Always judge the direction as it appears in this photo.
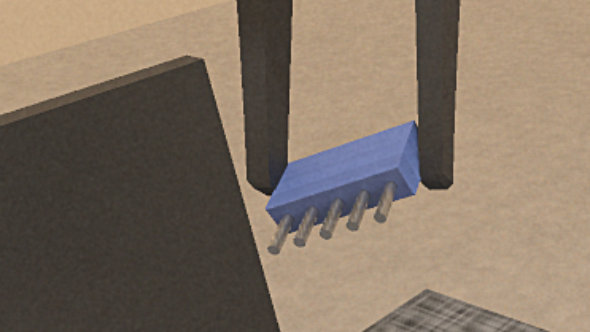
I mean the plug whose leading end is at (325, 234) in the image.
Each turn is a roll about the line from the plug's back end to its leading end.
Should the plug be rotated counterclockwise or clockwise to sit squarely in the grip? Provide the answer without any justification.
clockwise

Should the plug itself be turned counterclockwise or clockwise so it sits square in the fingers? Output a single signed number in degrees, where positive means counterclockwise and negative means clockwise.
-16
